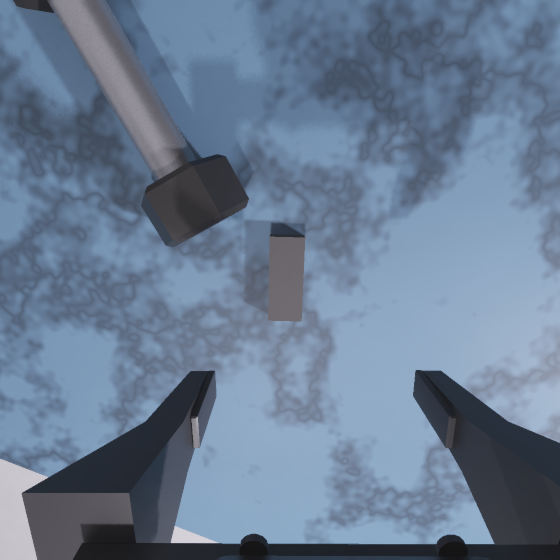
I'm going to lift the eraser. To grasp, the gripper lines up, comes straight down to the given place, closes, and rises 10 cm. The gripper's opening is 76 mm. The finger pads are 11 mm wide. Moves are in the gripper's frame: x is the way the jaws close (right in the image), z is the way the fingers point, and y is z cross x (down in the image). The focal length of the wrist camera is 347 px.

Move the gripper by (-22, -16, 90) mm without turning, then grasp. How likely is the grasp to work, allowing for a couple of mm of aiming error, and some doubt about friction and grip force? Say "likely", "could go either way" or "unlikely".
likely
